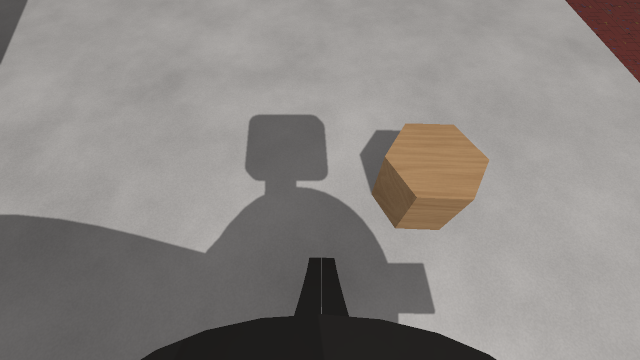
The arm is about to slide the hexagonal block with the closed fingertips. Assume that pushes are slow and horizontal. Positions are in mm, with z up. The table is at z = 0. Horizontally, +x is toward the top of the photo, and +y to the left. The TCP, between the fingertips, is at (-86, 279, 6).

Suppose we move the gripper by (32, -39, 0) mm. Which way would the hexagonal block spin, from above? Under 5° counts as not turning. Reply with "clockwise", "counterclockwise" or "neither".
neither

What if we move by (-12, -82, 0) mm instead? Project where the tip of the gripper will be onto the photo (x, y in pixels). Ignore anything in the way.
(546, 299)
